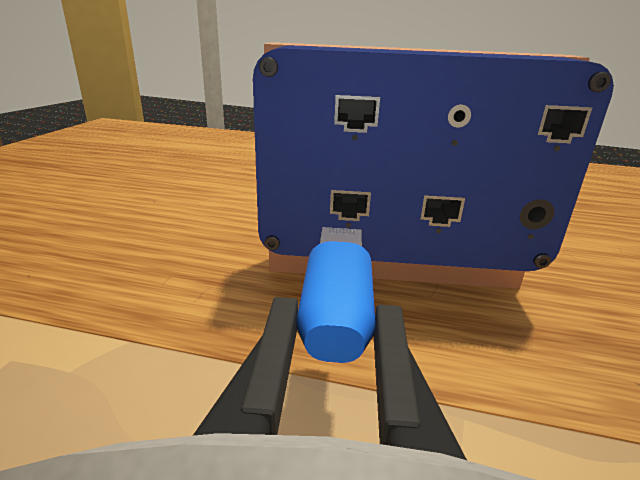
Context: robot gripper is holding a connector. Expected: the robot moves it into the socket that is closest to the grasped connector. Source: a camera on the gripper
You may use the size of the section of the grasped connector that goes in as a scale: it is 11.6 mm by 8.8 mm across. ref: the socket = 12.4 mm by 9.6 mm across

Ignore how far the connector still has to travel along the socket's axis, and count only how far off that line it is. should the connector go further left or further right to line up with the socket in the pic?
further right
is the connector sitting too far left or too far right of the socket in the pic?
too far left
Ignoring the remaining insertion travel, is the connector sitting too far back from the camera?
No.
